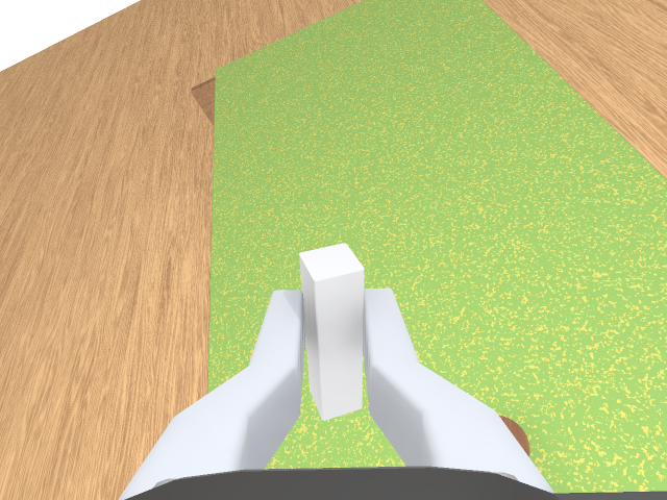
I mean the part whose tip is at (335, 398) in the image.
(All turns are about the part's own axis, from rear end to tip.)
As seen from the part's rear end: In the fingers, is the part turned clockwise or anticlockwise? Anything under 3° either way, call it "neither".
anticlockwise

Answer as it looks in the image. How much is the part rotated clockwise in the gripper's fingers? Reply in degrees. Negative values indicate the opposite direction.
-20
